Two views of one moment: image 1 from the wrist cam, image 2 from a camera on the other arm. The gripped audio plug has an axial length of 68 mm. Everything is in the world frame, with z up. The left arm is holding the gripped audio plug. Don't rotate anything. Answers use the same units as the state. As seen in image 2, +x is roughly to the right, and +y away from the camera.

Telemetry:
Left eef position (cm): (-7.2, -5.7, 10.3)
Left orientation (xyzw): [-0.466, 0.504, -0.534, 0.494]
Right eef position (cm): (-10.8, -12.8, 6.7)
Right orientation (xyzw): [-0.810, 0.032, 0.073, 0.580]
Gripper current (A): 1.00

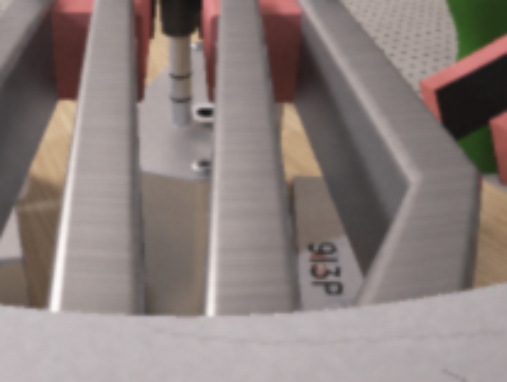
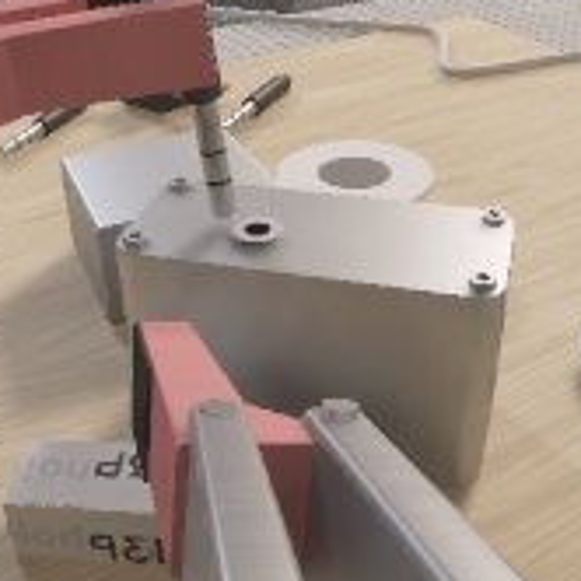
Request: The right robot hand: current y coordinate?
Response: -12.8 cm

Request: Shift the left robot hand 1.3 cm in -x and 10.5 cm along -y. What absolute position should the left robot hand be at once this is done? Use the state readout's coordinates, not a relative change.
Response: (-8.5, -16.2, 10.3)
